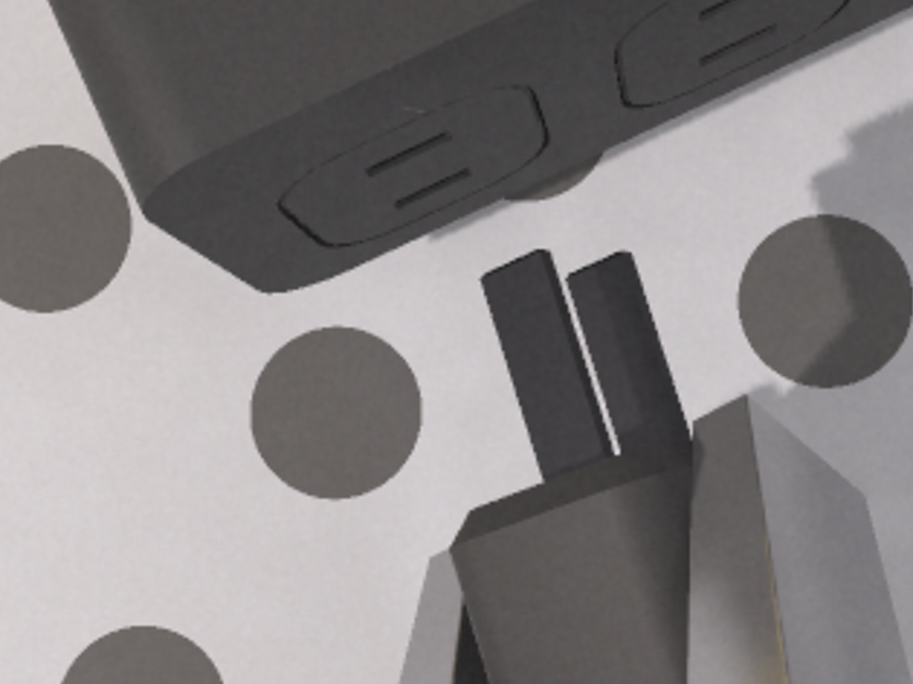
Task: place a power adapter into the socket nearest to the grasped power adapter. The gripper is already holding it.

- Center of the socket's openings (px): [421, 172]
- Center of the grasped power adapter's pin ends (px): [556, 261]
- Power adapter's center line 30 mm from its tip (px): [666, 605]
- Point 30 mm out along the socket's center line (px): [568, 489]

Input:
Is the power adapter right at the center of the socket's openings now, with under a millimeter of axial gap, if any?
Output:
No
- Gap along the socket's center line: 12.4 mm
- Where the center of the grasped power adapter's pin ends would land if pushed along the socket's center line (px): [495, 131]
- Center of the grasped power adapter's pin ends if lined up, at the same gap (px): [481, 301]

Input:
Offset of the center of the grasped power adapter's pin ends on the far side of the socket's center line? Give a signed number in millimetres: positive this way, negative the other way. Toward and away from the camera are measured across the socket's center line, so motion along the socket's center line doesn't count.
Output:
-1.8

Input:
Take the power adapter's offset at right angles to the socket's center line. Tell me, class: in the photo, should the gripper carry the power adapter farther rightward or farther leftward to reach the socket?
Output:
It should carry it farther leftward.

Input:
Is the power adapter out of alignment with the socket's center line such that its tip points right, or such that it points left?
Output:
Right

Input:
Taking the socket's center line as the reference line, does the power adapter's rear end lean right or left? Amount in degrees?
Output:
Left, 7 degrees

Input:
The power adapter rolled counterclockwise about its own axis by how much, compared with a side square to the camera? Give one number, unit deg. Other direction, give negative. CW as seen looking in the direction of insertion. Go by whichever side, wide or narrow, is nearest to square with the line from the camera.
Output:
32

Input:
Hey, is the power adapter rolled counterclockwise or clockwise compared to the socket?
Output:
Counterclockwise

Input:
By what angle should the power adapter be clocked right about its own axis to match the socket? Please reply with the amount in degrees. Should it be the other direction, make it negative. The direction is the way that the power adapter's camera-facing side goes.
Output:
30
